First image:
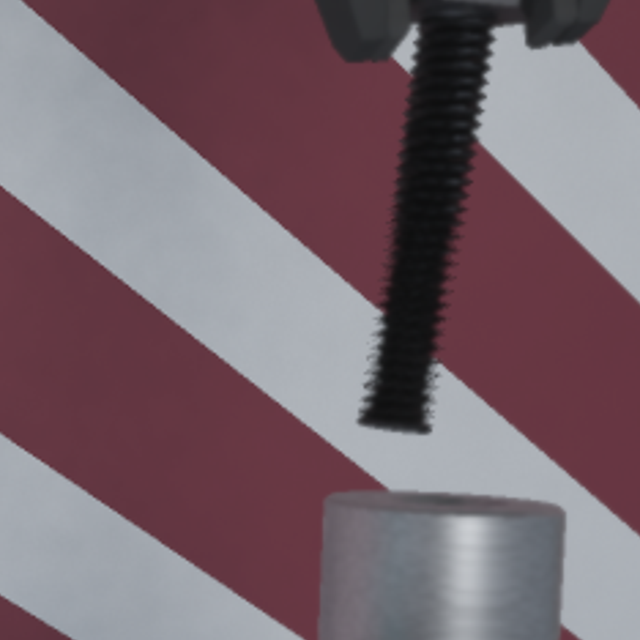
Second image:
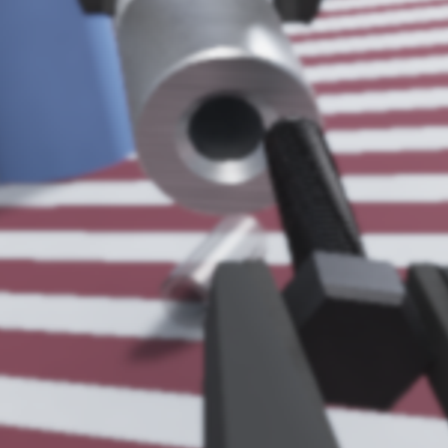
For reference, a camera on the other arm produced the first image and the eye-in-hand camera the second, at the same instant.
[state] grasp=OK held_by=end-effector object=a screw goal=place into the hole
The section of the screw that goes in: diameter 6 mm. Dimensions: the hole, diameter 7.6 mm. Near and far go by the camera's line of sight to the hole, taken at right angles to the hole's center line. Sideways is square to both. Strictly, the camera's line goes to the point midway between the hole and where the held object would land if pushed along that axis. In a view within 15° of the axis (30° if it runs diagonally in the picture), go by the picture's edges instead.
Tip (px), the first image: (393,428)
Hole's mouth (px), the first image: (441,500)
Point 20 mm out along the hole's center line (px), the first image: (453,252)
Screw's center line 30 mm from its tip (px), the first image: (455,36)
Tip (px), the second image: (294,143)
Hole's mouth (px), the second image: (228,136)
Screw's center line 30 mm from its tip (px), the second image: (342,304)
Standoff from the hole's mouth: 6 mm
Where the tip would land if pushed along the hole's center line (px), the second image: (282,115)
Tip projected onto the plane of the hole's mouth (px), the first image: (390,501)

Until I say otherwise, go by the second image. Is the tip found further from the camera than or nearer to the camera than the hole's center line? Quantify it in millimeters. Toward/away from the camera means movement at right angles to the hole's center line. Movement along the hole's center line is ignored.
Nearer, 1 mm

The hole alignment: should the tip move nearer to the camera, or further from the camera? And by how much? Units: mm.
Further, 1 mm

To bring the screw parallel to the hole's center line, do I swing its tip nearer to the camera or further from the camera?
Nearer

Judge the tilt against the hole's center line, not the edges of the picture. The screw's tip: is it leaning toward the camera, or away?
away

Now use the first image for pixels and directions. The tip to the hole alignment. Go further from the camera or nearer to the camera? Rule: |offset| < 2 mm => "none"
Further

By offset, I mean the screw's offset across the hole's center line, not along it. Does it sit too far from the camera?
No.

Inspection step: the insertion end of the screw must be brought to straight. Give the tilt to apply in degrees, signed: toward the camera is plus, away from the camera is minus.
3°

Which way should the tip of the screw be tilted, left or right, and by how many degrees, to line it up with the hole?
Right, 6 degrees

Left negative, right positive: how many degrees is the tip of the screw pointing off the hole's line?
-6°
